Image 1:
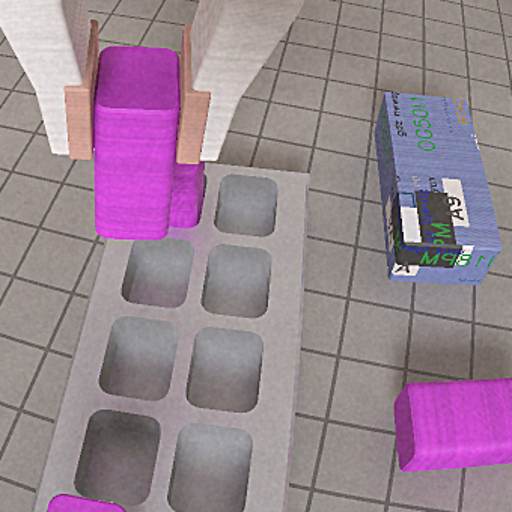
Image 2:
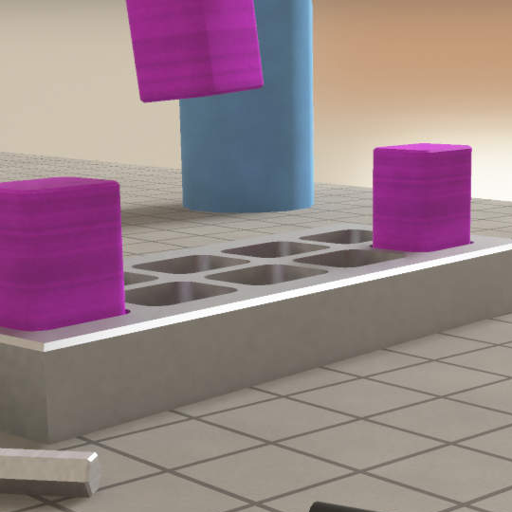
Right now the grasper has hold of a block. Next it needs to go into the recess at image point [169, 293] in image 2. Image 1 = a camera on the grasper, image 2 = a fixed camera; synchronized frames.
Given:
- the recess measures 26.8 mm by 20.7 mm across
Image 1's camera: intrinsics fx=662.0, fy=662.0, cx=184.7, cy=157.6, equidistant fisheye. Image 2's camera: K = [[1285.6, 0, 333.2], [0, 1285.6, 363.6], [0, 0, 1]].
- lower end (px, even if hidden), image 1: [132, 205]
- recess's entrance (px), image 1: [158, 270]
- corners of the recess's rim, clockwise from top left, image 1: [135, 233], [196, 241], [184, 310], [118, 301]
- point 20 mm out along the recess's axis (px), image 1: [155, 232]
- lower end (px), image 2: [203, 95]
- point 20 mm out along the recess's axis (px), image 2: [166, 201]
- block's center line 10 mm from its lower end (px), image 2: [196, 47]
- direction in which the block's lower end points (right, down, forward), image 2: [0.11, 0.97, 0.23]
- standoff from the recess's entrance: 42 mm
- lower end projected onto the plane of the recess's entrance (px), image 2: [208, 289]
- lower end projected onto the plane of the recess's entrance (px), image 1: [142, 290]

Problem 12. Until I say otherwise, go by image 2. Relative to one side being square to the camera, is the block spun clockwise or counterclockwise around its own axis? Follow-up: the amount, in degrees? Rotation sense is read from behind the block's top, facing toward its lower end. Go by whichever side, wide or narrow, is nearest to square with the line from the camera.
clockwise, 35 deg

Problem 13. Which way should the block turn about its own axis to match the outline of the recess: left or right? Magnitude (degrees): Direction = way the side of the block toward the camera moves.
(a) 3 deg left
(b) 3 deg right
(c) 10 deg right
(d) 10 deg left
d

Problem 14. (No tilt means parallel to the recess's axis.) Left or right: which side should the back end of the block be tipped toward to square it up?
Right

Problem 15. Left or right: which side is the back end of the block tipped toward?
Left

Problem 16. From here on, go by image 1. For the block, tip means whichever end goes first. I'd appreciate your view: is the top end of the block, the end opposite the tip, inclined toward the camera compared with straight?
No

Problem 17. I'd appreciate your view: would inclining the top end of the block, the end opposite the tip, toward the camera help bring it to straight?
Yes
